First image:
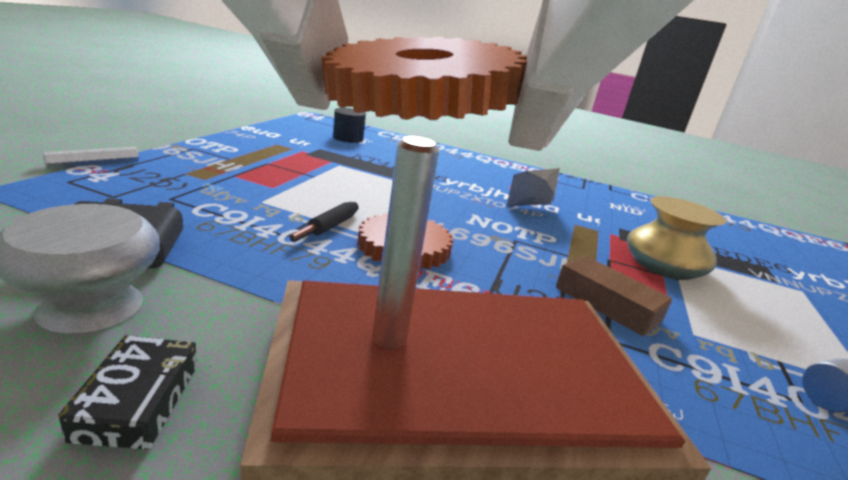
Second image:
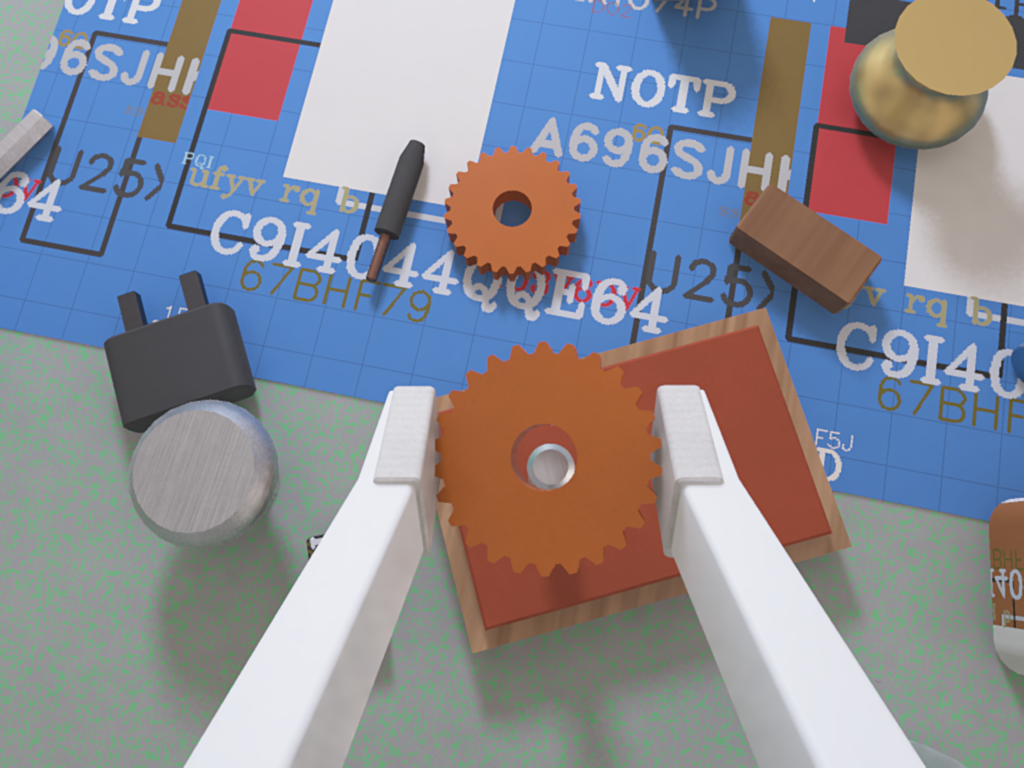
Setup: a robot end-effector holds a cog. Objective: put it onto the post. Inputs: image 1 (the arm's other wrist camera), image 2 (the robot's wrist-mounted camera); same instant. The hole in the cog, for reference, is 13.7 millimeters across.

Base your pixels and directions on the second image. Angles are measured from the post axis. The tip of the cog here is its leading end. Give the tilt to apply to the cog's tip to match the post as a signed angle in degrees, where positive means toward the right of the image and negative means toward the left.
-7°
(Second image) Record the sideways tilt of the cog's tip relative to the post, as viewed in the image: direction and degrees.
Right, 7°
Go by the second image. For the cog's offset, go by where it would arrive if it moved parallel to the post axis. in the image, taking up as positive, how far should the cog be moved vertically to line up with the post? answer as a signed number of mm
-1 mm
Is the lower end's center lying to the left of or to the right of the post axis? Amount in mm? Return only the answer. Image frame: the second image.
1 mm left
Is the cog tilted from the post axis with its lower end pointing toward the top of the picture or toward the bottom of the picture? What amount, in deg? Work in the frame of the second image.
7° up
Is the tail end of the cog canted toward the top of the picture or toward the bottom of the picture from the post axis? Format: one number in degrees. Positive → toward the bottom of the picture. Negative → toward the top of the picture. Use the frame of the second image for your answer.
7
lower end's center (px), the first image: [424, 89]
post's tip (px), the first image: [419, 141]
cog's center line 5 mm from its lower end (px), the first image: [424, 68]
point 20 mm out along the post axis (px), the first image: [431, 57]
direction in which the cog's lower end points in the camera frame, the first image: [-0.01, 0.85, 0.53]
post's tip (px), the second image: [550, 466]
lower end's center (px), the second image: [548, 457]
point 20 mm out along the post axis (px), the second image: [552, 456]
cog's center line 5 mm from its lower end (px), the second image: [545, 457]
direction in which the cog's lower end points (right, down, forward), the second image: [0.16, 0.09, 0.98]
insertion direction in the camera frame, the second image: [0.03, 0.21, 0.98]
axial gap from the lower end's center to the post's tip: 13 mm
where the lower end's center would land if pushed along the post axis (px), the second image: [547, 463]
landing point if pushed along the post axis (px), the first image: [416, 139]
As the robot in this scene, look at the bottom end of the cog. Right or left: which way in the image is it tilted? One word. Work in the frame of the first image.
right
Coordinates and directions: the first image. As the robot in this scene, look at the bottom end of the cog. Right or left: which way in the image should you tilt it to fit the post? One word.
left
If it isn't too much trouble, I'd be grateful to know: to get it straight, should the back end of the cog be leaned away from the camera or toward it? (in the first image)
Away
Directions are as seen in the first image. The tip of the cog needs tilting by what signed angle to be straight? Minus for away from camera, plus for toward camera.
+6°
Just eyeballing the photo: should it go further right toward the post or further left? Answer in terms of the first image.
It should go further right.
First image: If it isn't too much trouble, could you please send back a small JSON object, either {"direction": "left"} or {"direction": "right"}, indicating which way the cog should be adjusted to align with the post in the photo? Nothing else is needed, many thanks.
{"direction": "right"}
